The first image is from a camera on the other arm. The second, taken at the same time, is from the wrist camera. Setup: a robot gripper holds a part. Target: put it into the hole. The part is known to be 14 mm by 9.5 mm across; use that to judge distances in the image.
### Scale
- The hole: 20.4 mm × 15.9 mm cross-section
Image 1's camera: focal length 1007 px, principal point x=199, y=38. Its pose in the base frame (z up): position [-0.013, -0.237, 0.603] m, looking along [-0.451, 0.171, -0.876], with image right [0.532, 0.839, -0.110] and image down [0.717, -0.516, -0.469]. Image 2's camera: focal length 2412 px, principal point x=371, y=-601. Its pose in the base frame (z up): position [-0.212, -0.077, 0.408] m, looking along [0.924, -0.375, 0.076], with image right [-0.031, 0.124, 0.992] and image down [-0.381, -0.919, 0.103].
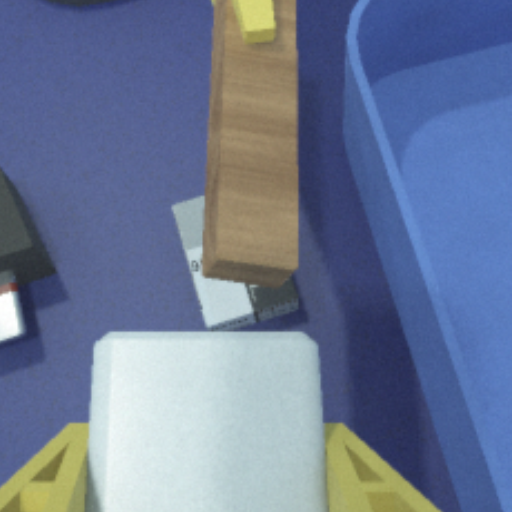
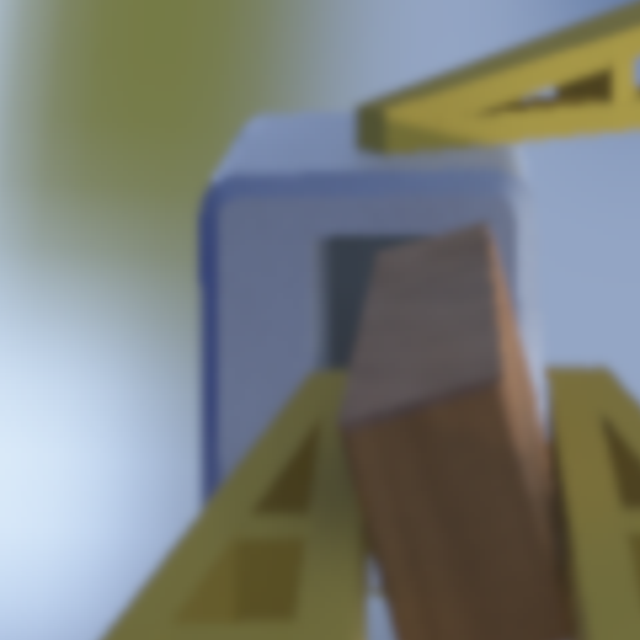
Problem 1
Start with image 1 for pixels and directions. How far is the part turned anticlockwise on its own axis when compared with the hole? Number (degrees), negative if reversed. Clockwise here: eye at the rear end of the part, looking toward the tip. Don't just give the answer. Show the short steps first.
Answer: Across its tip, its midline runs from x=211, y=268 to x=286, y=279
Matched to the hole, that would run from x=209, y=272 to x=288, y=275
So it's rolled about 15° anticlockwise
Answer: 15

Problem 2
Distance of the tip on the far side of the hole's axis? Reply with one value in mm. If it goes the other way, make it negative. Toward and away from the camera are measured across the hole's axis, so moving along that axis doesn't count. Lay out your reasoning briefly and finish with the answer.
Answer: Tip at x=249, y=274, hole at x=218, y=351
Gap along the axis ≈ 11.5 mm
Pushed straight in, it lands at x=251, y=342
Its miss has a component of 8.7 px nearer to the camera
Scale that way ≈ 1.98 px/mm
Offset = 8.7 / 1.98 = 4.4 mm
Answer: -4.4

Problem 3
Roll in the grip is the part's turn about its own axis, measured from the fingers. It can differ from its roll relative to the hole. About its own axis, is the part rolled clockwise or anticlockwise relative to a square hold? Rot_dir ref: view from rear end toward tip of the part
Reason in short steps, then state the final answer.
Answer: Across its tip, its midline runs from x=211, y=268 to x=286, y=279
Square in the fingers, that would run from x=209, y=272 to x=288, y=275
So it's rolled about 15° anticlockwise
Answer: Anticlockwise

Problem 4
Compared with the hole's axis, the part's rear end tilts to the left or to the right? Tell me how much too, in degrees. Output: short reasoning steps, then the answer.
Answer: Tip at x=249, y=274
30 mm back along its center line: x=252, y=118
If it were straight, that would be at x=244, y=117
The difference has a component of 7.8 px to the right
At about 5.46 px/mm, that's 7.8 / 5.46 = 1.4 mm
Its rear end leans asin(1.4 / 30) = 3° that way, so its tip points to the left
Answer: Right, 3°
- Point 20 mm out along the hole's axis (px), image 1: x=217, y=237
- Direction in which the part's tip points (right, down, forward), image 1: [-0.05, 0.81, -0.58]
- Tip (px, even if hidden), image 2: x=456, y=320
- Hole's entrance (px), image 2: x=404, y=356
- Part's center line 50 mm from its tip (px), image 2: x=457, y=446
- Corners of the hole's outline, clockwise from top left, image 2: x=311, y=236, x=491, y=233, x=498, y=478, x=315, y=481
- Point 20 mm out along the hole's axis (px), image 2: x=401, y=412
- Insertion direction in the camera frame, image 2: [0.02, 0.17, 0.99]
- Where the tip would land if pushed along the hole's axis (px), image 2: x=455, y=293
